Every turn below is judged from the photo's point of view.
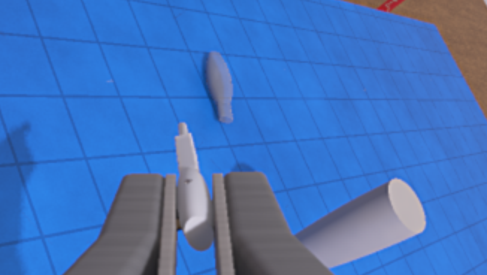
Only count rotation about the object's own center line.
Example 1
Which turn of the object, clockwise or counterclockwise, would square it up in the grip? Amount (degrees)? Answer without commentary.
clockwise, 13°
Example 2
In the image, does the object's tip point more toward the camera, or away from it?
away
